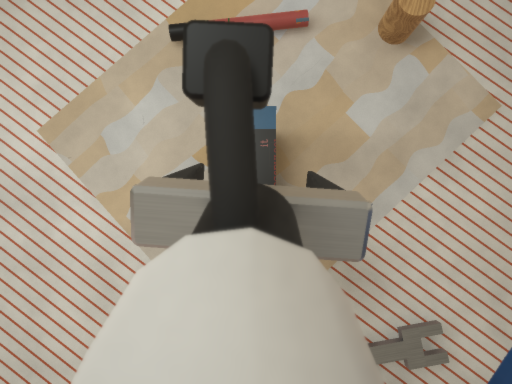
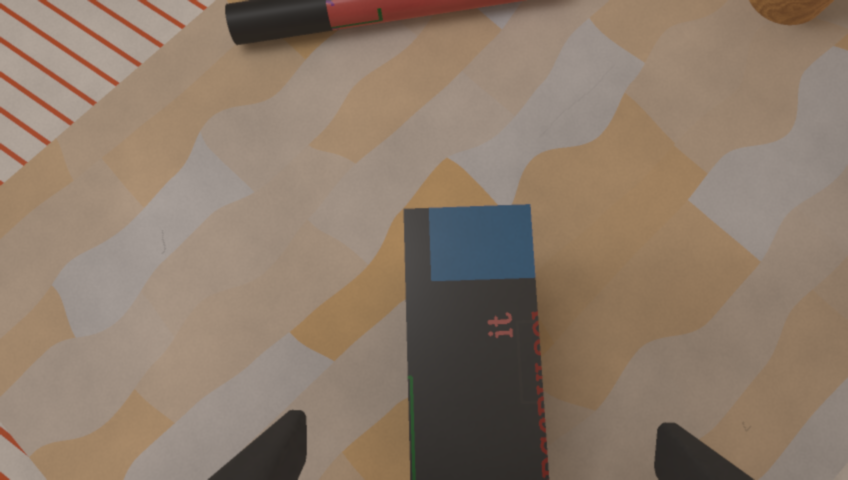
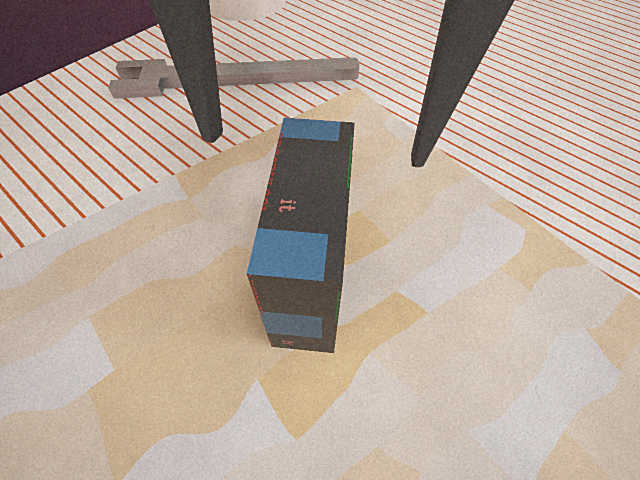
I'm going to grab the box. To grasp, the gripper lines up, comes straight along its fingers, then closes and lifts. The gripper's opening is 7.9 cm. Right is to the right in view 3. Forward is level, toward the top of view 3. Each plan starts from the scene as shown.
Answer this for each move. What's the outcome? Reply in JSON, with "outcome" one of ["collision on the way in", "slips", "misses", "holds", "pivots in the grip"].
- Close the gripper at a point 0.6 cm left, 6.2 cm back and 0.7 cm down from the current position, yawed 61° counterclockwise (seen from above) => {"outcome": "collision on the way in"}
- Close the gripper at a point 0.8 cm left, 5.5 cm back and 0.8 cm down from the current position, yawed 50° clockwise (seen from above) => {"outcome": "slips"}
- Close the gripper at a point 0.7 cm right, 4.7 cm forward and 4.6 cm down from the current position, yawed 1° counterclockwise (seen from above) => {"outcome": "misses"}
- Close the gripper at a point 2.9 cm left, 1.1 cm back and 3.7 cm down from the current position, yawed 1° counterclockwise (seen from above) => {"outcome": "collision on the way in"}
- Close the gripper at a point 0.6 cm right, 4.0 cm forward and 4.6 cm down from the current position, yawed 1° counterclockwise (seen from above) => {"outcome": "misses"}
